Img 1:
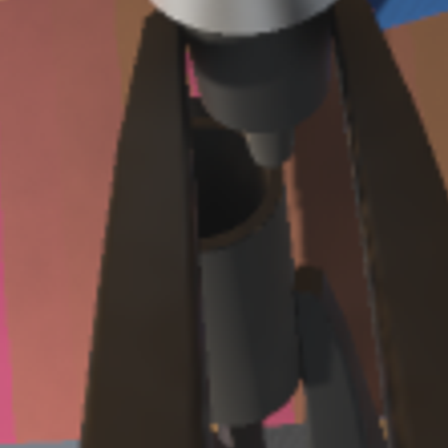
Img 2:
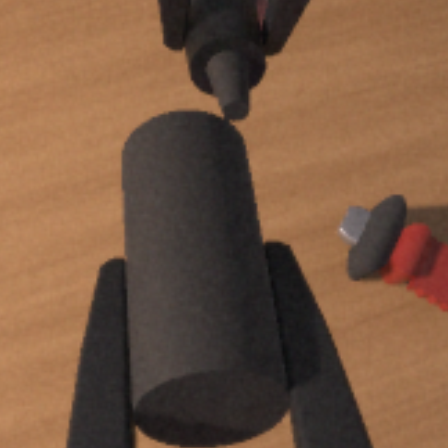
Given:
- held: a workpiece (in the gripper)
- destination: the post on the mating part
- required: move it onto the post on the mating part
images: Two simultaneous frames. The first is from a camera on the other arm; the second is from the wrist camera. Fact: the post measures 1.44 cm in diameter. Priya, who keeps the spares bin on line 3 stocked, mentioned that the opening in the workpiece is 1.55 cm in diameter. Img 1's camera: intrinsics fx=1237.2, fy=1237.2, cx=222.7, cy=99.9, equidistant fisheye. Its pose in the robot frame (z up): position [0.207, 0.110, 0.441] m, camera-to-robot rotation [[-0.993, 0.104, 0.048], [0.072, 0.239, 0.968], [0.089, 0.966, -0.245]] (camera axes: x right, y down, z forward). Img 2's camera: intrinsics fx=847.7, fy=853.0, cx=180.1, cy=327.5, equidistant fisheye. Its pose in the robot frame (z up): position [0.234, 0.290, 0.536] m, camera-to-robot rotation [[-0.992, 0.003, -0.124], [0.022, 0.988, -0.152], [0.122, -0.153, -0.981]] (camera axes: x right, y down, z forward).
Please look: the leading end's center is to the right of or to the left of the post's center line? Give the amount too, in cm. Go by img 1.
0.83 cm left
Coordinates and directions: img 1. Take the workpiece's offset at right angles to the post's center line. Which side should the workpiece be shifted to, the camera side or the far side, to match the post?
The camera side, 3.4 mm.
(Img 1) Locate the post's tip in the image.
[272, 150]
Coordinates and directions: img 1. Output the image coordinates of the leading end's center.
[199, 181]
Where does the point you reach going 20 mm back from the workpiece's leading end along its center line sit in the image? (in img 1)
[218, 275]
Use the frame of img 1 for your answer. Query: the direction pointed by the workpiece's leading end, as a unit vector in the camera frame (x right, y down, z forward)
[-0.10, -0.64, -0.76]
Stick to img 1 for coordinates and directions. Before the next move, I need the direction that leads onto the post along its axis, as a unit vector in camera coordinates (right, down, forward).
[-0.10, -0.64, -0.76]
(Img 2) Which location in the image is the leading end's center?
[183, 156]
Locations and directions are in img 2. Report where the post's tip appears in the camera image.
[236, 111]
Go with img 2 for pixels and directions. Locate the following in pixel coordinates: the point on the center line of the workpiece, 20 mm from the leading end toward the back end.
[195, 257]
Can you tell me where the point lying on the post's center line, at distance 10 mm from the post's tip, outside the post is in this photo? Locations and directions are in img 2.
[243, 155]
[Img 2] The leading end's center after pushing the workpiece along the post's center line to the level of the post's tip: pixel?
[180, 122]
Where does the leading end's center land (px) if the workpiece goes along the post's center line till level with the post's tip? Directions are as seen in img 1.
[190, 138]
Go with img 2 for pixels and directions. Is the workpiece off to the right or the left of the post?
It's off to the left.
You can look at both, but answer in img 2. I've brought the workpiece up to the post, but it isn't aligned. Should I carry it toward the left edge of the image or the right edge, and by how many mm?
The right edge, 9.0 mm
